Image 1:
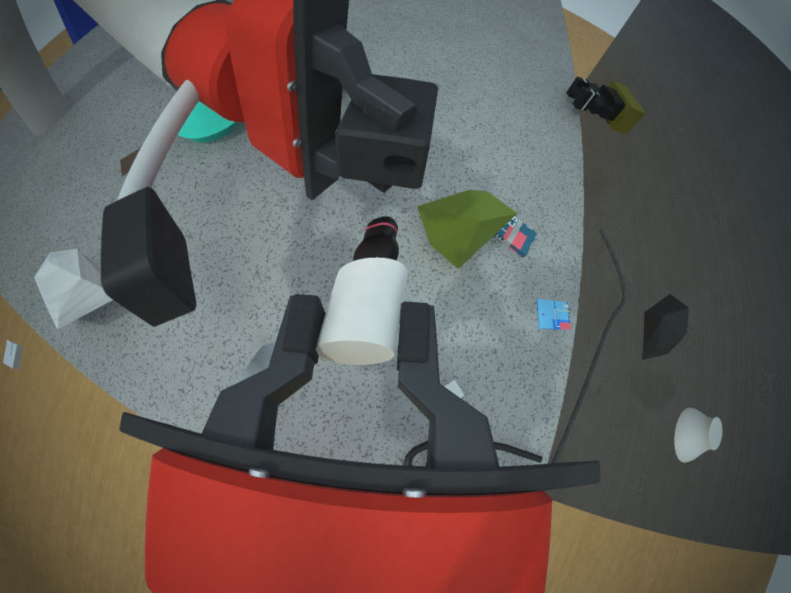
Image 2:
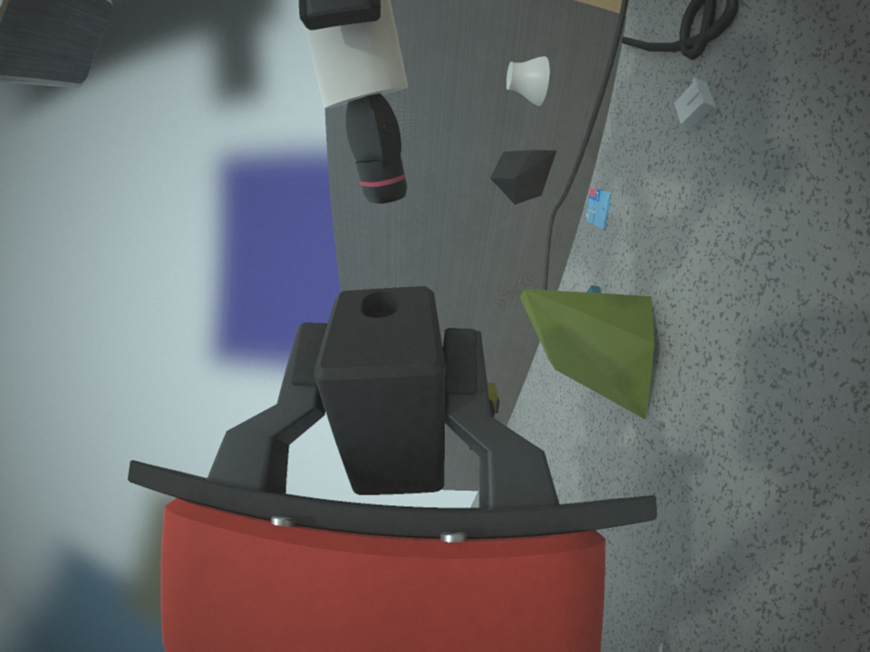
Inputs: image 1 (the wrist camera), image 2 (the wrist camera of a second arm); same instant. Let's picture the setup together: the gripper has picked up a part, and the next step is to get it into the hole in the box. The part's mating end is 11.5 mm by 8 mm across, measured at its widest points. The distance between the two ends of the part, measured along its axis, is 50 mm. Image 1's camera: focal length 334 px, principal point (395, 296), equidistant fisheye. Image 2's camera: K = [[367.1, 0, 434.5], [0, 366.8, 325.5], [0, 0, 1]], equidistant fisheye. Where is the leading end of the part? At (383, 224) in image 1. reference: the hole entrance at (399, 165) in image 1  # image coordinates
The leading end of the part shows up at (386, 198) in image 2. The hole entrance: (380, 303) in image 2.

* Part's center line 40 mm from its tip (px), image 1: (359, 322)
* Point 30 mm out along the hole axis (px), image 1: (386, 224)
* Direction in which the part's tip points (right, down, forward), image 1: [0.14, -0.82, 0.55]
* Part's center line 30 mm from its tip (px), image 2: (356, 64)
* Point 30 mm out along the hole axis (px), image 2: (369, 187)
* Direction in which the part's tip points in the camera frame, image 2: [0.17, 0.81, 0.56]
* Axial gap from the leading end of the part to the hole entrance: 27.6 mm
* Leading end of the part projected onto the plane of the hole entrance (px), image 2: (394, 306)
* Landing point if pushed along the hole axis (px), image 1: (395, 171)
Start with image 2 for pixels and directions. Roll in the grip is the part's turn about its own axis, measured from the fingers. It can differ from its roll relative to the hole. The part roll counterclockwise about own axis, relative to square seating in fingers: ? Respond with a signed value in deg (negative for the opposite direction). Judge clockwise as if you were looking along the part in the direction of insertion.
29
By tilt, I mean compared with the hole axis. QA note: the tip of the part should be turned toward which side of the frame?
Left
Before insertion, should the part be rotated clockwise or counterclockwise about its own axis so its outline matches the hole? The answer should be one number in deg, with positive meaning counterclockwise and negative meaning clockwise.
-33
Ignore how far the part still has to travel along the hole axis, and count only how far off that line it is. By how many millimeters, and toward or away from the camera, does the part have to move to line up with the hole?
1.9 mm away from the camera.
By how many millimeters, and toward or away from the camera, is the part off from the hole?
1.9 mm toward the camera.
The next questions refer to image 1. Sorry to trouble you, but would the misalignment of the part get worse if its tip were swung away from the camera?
Yes
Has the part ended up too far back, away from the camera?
Yes
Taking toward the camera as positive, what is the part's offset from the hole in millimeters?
-3.9 mm
